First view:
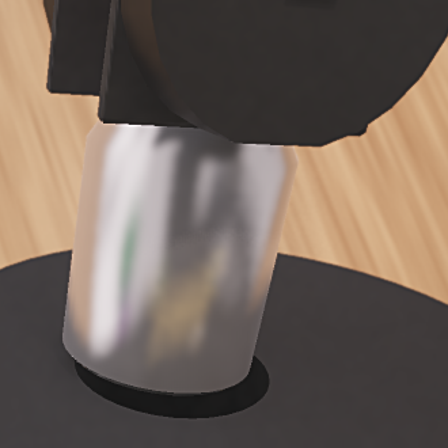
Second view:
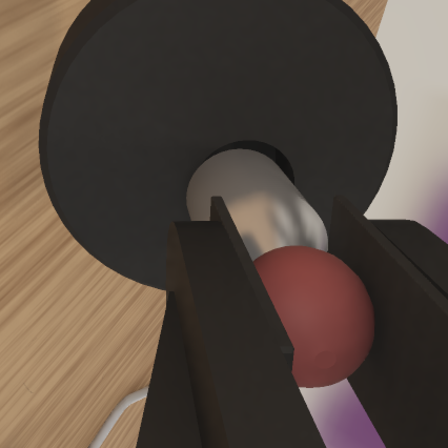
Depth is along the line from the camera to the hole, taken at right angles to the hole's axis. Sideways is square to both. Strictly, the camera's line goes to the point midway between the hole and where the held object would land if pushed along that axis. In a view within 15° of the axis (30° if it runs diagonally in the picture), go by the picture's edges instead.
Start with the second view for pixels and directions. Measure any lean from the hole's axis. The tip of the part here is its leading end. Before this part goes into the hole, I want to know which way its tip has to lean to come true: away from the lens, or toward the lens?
Toward the lens
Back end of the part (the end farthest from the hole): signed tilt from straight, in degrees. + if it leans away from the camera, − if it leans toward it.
-5°
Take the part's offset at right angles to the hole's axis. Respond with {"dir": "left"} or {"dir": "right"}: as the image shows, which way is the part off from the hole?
{"dir": "left"}
